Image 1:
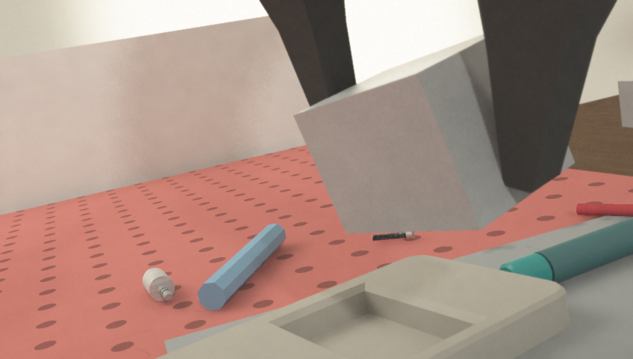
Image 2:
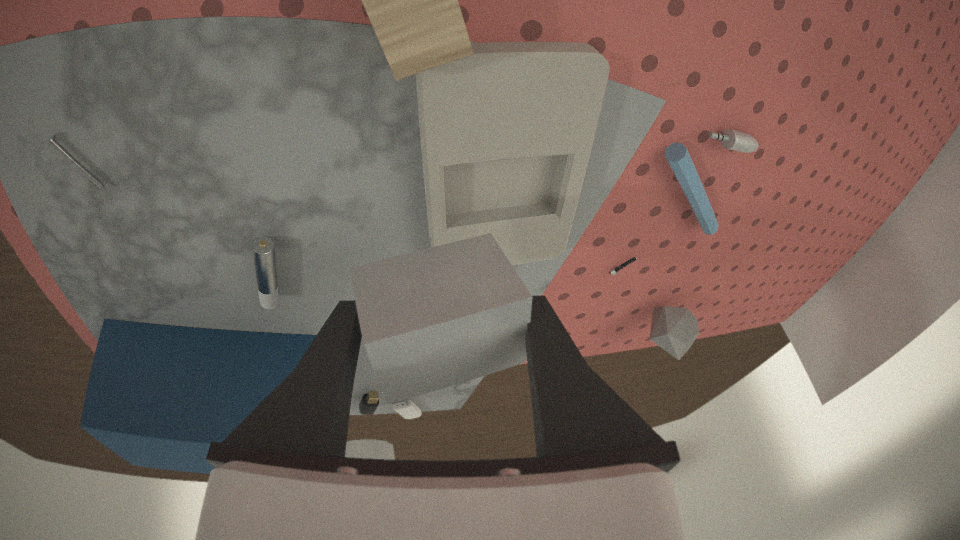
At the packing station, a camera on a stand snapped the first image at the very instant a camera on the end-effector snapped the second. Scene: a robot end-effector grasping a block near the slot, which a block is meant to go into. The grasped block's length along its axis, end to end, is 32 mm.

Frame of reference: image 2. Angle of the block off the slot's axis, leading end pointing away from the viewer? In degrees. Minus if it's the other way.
10

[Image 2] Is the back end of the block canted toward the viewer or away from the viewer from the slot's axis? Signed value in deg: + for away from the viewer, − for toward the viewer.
-10

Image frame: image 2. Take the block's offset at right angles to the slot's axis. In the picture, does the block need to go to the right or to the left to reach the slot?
It needs to go to the right.

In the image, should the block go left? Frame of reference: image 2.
No

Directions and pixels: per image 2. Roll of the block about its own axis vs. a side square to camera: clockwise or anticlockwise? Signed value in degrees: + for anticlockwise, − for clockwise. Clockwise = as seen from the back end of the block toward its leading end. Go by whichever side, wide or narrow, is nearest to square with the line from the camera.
-9

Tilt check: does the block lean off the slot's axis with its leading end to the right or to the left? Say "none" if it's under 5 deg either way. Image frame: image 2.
left
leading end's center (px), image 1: (451, 201)
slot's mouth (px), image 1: (370, 319)
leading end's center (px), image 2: (426, 284)
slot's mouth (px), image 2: (506, 195)
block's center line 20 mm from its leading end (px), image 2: (443, 325)
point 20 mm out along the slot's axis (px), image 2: (519, 229)
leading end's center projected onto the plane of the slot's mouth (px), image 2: (415, 210)
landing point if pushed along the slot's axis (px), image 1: (473, 351)
